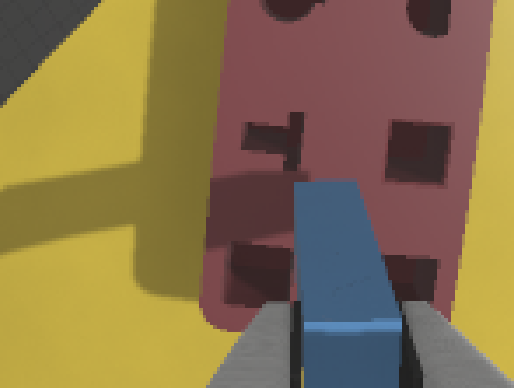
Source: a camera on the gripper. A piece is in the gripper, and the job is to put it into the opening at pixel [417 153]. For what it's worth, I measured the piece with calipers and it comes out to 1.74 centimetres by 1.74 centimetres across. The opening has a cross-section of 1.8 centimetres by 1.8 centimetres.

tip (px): (324, 210)
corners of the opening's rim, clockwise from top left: (391, 121), (450, 127), (442, 185), (384, 180)
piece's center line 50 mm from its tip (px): (338, 286)
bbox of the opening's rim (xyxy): [384, 121, 450, 185]
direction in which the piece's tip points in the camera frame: [-0.03, -0.08, 1.00]
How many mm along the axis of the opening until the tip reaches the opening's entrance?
Hard to tell when looking along the axis: probably 0 to 22 mm. A look from the side would settle it.
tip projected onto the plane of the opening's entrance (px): (323, 194)
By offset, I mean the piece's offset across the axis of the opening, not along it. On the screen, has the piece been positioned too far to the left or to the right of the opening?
It has been positioned too far to the left.
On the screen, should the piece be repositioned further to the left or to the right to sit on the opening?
It should be repositioned further to the right.
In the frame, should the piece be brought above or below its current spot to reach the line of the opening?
Above
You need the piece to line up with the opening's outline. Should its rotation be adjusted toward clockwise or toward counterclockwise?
It should be adjusted toward clockwise.
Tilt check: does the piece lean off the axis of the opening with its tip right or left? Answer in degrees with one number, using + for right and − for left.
-2
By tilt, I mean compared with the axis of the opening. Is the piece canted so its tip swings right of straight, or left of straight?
Left
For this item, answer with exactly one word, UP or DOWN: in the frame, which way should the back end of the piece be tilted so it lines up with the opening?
UP
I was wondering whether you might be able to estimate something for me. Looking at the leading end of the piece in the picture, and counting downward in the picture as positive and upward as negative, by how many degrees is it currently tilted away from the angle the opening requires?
-4°
